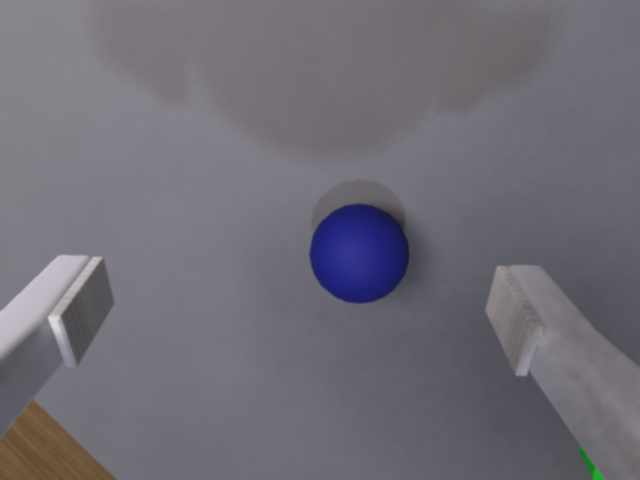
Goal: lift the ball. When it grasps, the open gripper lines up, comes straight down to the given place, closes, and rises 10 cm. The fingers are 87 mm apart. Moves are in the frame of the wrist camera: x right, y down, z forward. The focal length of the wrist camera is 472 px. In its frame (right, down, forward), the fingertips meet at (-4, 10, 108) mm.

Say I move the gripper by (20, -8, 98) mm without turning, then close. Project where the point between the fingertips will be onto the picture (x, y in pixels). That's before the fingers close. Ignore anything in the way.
(356, 245)

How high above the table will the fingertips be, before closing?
9 mm

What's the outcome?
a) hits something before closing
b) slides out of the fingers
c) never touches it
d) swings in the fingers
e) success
e

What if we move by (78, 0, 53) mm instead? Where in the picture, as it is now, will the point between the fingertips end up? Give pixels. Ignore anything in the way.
(535, 269)

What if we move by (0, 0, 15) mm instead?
(303, 277)

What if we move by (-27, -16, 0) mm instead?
(181, 215)

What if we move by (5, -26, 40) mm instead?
(322, 190)
